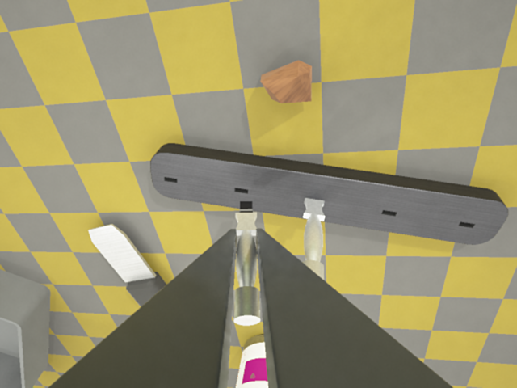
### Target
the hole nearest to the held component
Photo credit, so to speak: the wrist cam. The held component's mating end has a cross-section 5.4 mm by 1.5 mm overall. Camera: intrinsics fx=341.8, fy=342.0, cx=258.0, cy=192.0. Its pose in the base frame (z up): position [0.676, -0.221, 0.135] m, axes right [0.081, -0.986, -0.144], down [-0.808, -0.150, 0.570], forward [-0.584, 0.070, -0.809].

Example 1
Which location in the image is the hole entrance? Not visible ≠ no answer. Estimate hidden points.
(241, 190)

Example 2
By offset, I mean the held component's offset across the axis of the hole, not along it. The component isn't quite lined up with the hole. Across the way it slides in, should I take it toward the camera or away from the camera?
away

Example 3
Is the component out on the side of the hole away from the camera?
No

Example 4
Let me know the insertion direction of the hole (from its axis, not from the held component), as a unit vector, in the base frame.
[0.00, 0.00, -1.00]

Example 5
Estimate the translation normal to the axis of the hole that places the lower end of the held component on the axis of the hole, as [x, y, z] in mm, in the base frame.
[-0.8, 3.7, 0.0]

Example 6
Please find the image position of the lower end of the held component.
(246, 202)

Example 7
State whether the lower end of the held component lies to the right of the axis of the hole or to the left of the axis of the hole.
Right

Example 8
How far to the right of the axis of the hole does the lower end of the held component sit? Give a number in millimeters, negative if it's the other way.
+3.5

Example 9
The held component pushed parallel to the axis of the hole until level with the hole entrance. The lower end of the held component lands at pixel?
(249, 190)

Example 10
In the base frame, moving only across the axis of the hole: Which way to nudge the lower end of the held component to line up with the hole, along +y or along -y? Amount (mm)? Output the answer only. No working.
3.7 mm +y

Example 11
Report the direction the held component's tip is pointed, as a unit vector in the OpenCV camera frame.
[-0.04, -0.58, 0.81]

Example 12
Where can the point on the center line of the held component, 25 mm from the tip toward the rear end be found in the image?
(246, 243)

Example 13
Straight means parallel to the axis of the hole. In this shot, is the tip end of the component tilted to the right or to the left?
It's tilted to the left.

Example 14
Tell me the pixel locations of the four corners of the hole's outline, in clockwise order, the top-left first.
(234, 187), (248, 189), (247, 193), (234, 191)

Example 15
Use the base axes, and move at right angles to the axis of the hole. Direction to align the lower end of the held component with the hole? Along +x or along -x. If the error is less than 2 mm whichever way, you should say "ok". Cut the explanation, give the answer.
ok

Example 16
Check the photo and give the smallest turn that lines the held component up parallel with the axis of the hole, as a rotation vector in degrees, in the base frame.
[-10, 0, 0]
